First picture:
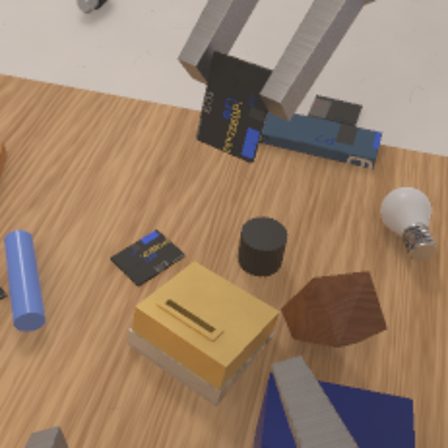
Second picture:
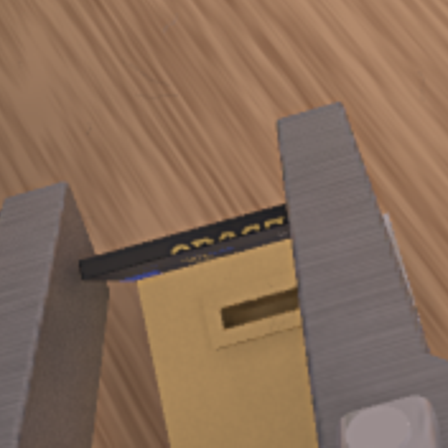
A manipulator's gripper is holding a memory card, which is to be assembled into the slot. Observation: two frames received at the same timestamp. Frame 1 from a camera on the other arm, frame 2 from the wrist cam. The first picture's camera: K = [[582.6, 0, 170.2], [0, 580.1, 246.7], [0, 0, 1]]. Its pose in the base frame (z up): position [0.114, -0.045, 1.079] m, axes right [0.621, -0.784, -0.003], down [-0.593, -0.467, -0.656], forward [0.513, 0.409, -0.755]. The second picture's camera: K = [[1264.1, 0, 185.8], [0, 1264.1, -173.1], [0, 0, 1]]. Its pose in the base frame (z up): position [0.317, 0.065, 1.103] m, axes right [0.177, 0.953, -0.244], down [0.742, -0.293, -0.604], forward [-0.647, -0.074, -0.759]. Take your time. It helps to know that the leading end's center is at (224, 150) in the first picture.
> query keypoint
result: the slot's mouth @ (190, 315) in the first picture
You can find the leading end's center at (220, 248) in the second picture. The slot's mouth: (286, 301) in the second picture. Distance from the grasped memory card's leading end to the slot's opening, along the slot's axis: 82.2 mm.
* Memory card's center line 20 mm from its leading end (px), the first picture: (237, 96)
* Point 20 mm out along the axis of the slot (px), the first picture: (197, 282)
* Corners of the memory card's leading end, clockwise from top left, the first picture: (195, 139), (198, 138), (254, 162), (251, 164)
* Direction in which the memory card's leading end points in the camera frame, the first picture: [-0.17, 0.83, 0.53]
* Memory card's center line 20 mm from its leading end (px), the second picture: (201, 244)
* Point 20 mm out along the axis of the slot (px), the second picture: (272, 290)
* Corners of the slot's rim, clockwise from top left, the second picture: (219, 308), (349, 272), (355, 293), (224, 329)
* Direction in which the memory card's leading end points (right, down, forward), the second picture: [0.13, 0.34, 0.93]
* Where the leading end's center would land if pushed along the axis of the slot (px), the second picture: (297, 305)
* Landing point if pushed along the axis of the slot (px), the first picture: (188, 312)
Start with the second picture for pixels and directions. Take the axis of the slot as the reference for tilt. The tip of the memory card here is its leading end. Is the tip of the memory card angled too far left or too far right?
Too far left
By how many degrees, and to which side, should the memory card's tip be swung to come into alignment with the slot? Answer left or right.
4 degrees, right
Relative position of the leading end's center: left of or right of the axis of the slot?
Right
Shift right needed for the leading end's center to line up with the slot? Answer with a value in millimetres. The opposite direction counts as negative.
-2
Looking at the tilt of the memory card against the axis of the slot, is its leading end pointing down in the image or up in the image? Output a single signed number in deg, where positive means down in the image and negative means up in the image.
-6
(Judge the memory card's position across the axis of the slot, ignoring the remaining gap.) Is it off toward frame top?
No
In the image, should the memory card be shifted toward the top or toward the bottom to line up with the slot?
Toward the top
